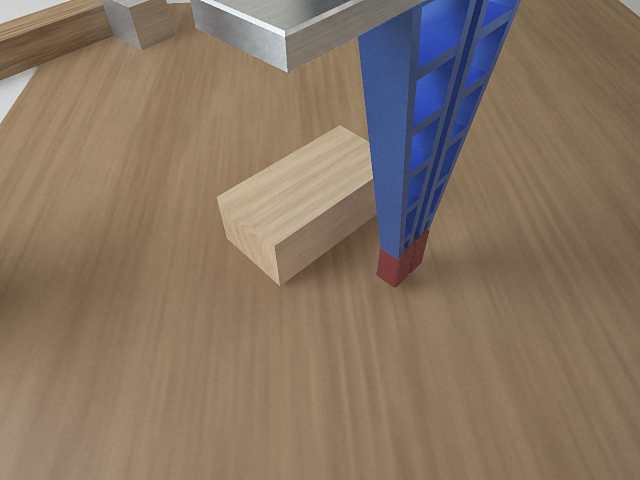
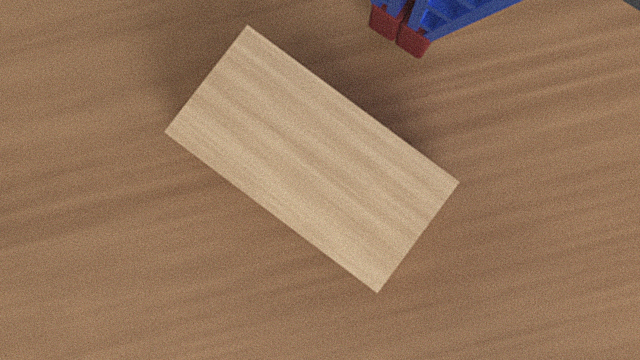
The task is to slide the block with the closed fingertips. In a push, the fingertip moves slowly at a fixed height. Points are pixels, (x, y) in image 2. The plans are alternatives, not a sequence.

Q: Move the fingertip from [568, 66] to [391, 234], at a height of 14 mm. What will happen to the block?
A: It slides, and turns clockwise by about 30° (seen from above).

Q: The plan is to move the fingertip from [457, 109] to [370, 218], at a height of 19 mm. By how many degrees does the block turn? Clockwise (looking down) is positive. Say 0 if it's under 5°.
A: 31

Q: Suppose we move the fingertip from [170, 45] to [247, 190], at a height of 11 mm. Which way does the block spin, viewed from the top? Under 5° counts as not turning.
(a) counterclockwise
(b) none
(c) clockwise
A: a

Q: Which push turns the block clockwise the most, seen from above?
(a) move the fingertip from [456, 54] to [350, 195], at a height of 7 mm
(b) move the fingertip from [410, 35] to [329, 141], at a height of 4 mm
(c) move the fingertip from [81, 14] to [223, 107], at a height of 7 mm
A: (a)
